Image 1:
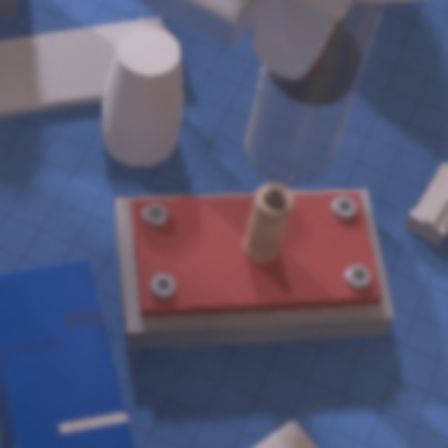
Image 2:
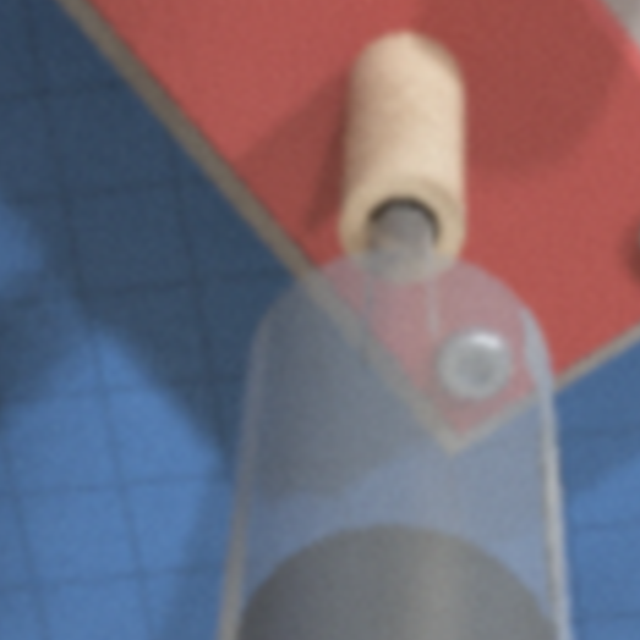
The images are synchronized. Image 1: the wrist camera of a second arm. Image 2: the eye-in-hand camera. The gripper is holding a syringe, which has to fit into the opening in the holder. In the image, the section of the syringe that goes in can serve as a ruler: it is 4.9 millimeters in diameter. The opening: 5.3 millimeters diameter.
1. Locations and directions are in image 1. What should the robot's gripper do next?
It's lined up and straight, so push it straight in.

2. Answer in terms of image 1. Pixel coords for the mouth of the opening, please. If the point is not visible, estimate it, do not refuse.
(275, 198)

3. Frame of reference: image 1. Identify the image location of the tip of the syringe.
(275, 197)

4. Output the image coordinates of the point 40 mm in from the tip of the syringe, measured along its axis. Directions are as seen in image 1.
(307, 86)

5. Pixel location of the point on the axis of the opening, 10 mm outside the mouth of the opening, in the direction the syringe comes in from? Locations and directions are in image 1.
(282, 173)

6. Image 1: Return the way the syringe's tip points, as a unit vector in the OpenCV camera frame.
[-0.06, 0.56, 0.83]

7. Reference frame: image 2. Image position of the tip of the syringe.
(402, 232)

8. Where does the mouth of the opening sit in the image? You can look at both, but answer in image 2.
(402, 229)

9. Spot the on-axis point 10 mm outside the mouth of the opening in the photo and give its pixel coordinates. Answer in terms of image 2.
(400, 306)

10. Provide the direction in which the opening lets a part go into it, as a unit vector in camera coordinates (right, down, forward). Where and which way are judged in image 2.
[0.01, -0.37, 0.93]

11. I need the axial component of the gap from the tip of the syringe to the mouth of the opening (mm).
0.4 mm

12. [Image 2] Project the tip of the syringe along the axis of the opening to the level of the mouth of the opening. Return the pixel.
(402, 229)

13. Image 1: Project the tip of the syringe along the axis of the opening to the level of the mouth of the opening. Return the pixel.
(275, 198)
